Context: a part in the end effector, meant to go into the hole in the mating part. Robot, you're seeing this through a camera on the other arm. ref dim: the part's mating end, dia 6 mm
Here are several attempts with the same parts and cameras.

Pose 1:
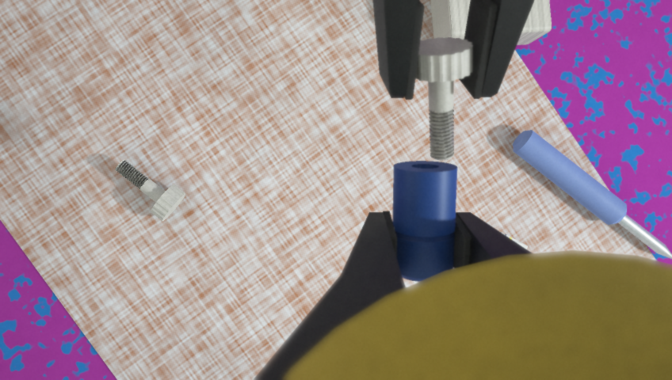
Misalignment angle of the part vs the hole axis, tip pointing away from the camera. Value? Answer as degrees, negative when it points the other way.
17

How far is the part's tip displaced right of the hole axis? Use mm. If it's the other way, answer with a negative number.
4.0
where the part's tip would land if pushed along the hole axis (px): (441, 166)

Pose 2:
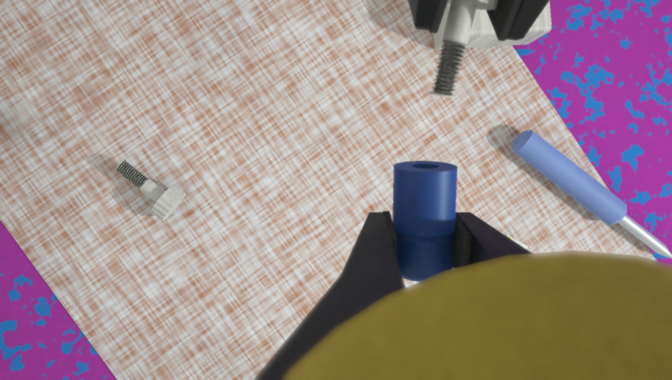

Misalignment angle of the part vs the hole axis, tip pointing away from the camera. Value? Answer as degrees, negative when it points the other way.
-4

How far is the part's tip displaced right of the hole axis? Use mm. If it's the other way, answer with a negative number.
3.3
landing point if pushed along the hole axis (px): (438, 171)

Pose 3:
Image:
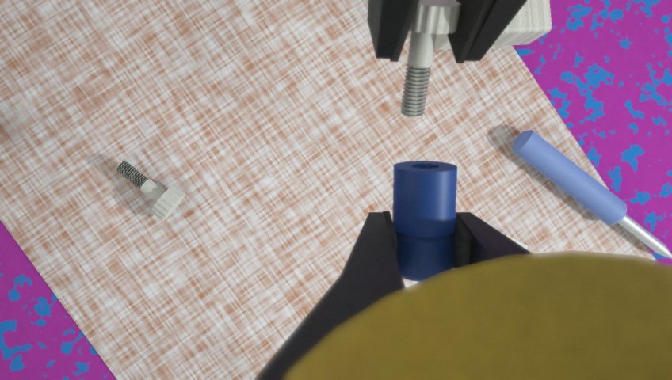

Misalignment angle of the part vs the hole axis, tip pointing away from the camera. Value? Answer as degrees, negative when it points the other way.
14

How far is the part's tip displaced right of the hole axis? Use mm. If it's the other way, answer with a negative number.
-3.6
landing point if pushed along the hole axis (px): (410, 164)

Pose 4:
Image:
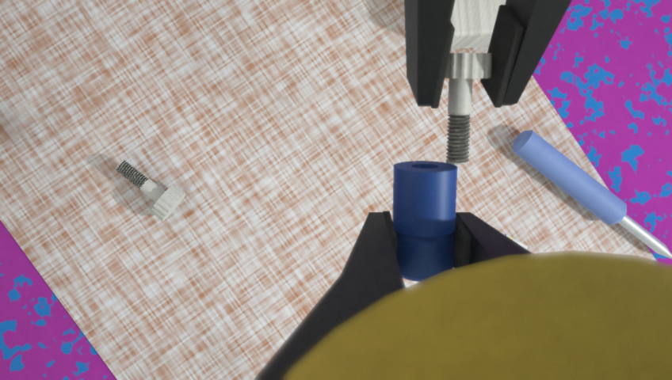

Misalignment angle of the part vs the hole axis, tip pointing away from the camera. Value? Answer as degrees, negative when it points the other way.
0

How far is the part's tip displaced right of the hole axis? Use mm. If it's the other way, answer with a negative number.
7.9
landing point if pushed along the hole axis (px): (457, 163)

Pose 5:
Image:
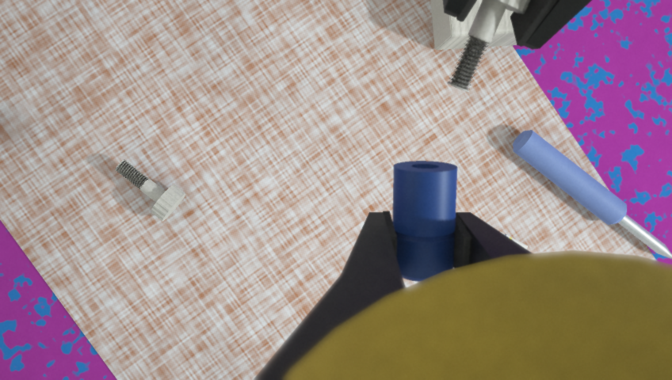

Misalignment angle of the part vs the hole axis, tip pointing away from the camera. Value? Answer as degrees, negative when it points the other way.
0

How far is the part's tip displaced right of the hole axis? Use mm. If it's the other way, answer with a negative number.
7.2
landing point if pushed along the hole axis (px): (454, 165)

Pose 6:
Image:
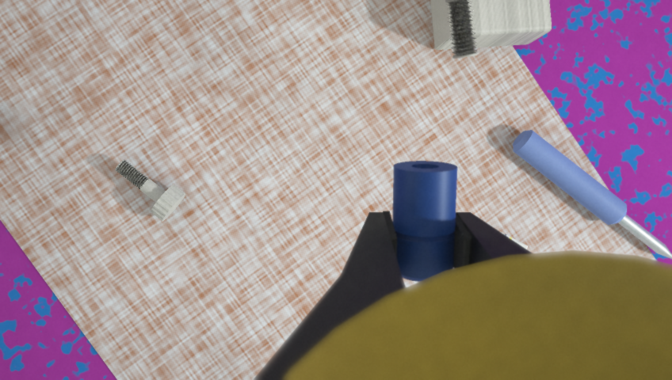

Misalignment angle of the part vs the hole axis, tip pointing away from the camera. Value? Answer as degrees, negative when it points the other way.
3

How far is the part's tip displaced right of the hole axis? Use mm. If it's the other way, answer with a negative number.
8.4
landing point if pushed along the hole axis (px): (460, 171)
